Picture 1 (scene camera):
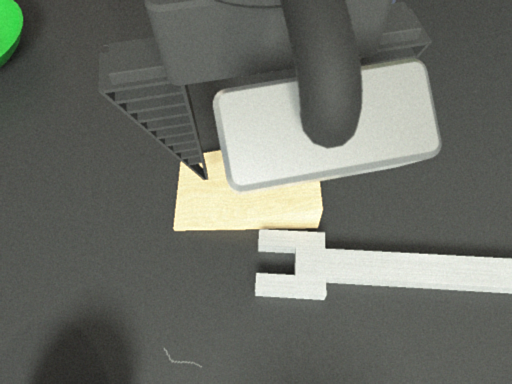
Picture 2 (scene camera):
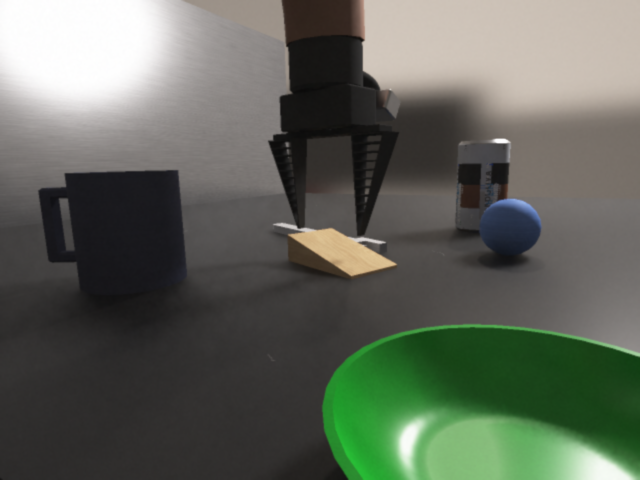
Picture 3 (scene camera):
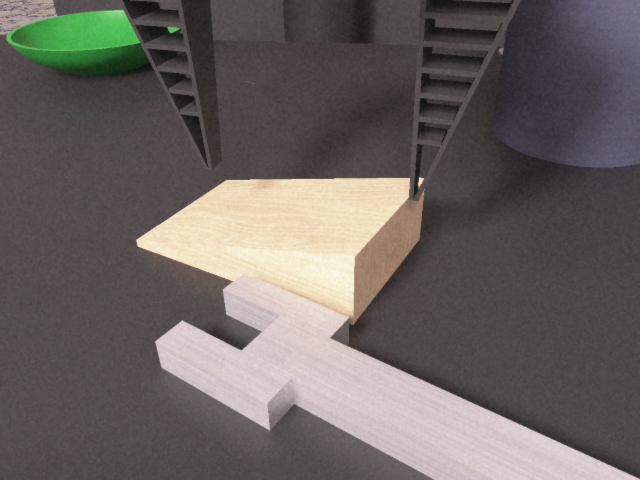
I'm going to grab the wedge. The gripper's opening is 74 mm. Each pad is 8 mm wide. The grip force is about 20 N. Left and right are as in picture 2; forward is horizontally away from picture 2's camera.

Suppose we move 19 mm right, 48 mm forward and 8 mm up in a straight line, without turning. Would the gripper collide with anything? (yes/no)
no
